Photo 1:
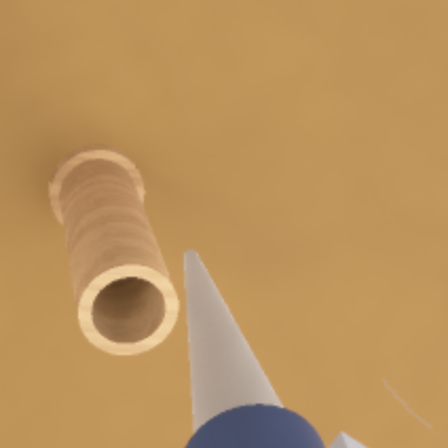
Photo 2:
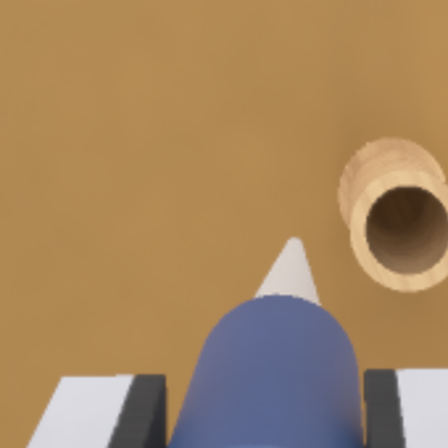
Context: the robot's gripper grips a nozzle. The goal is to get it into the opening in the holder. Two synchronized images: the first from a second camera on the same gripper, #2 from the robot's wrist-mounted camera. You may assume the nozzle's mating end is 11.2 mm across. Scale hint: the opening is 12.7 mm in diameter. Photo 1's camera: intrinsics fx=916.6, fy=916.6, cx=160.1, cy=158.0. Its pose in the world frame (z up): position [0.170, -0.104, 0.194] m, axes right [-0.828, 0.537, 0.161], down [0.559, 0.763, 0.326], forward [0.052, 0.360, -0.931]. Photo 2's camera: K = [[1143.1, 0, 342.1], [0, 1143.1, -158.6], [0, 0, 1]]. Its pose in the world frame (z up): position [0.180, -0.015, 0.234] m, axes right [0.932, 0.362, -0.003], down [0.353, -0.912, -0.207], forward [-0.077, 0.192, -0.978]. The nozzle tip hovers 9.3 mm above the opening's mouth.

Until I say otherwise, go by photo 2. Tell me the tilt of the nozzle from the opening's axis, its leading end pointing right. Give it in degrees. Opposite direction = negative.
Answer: -1
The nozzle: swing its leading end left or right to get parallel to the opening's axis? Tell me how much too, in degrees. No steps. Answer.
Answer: right, 1 degree
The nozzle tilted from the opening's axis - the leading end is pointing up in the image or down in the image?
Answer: up
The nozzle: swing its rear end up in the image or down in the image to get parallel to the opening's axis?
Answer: up
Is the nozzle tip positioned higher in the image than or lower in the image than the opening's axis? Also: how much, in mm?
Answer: lower, 1.0 mm
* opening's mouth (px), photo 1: (128, 310)
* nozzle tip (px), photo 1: (190, 256)
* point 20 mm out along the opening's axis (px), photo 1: (146, 375)
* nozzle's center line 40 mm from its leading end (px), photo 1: (231, 395)
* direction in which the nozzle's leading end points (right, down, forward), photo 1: [-0.08, -0.29, 0.95]
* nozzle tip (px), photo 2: (294, 246)
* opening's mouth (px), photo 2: (408, 229)
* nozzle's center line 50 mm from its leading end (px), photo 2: (279, 365)
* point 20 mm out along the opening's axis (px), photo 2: (416, 249)
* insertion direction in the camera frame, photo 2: [0.00, 0.21, 0.98]
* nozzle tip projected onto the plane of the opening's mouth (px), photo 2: (297, 237)
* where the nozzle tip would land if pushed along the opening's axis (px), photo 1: (179, 232)
